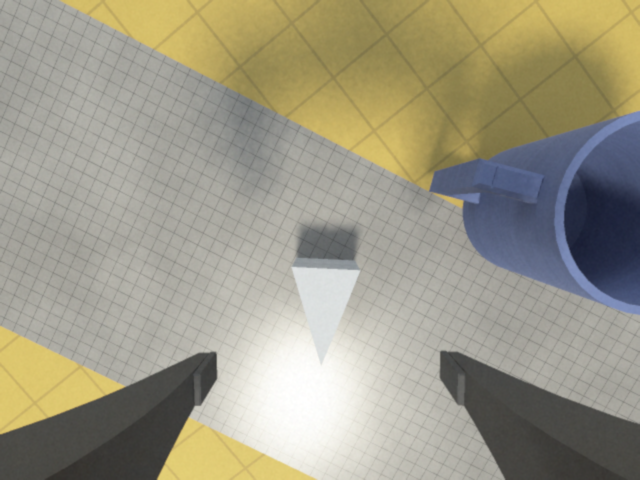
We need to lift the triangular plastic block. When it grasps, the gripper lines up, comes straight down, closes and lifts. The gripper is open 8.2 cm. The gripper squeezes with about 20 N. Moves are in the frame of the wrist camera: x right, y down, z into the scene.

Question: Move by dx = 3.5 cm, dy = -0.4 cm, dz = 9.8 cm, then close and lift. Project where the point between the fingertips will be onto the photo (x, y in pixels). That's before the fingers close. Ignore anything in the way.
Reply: (381, 308)

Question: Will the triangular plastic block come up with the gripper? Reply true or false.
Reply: false
